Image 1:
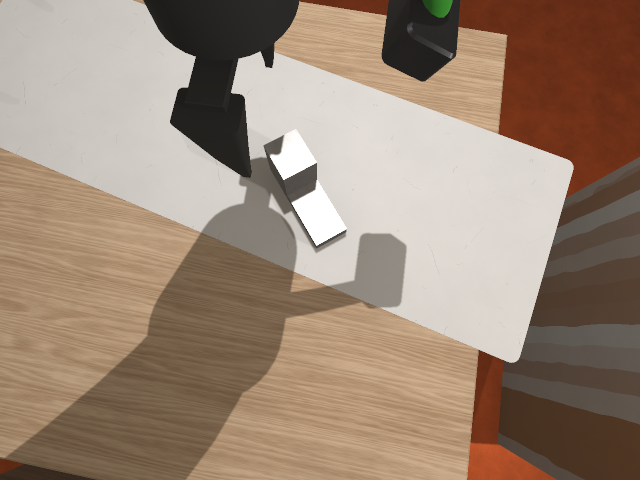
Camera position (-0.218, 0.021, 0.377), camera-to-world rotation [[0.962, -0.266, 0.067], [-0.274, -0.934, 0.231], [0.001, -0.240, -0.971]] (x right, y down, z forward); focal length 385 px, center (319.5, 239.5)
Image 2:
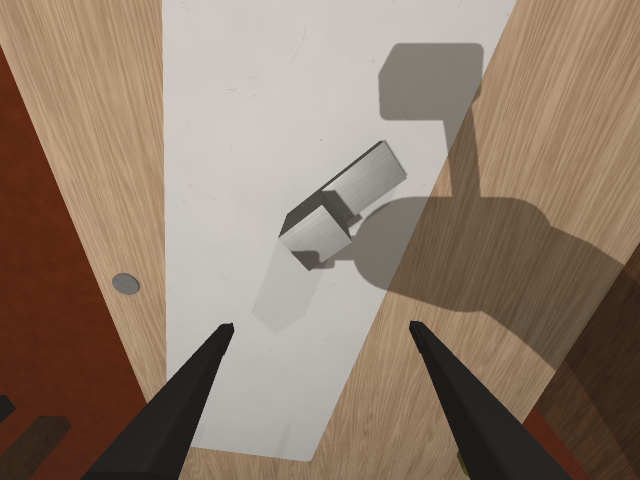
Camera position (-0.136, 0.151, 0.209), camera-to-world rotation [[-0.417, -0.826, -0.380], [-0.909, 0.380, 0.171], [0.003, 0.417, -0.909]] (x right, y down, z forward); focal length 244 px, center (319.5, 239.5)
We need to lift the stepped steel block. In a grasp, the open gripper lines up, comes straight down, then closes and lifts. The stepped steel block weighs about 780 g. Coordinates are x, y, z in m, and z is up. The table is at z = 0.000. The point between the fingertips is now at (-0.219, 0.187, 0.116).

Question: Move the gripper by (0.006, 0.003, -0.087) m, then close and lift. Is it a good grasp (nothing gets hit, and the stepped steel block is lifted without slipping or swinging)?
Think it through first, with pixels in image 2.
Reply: Open fingertips: (260, 244) and (367, 243)
Their height above the table: 0.029 m
Way in: clear.
The fingers overlap it by 0.024 m from their tips.
They meet a corner or a slope.
That's too steep for friction to hold.
Answer: No

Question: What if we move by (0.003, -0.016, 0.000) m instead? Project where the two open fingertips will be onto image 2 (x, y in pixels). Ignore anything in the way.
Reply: (258, 311) and (439, 309)

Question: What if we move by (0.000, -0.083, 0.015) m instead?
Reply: (404, 286) and (632, 283)
